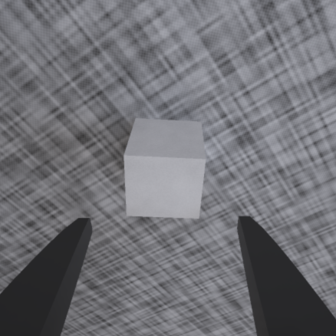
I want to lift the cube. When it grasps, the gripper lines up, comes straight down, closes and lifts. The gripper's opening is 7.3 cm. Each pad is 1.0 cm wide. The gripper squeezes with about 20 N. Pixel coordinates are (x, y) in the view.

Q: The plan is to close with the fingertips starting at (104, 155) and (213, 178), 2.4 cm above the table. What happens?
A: It's held firmly, and lifts cleanly.
